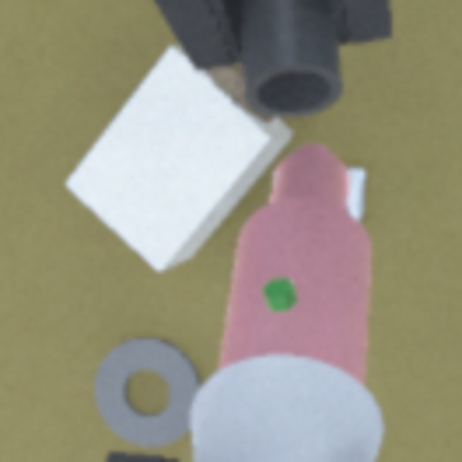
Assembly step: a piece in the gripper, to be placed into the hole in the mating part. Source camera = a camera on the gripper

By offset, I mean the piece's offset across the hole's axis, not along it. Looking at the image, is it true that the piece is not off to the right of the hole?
No

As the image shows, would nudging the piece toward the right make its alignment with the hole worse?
Yes

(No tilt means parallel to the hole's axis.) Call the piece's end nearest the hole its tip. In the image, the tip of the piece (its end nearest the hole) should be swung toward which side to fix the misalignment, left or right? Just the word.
left

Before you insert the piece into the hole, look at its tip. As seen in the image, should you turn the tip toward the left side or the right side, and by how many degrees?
The left side, 6.9 degrees

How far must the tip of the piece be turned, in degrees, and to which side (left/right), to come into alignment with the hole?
6.9 degrees, left

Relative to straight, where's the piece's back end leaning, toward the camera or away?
It's leaning toward the camera.

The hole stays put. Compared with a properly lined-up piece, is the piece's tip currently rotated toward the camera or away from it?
The tip is rotated 27.1° away from the camera.
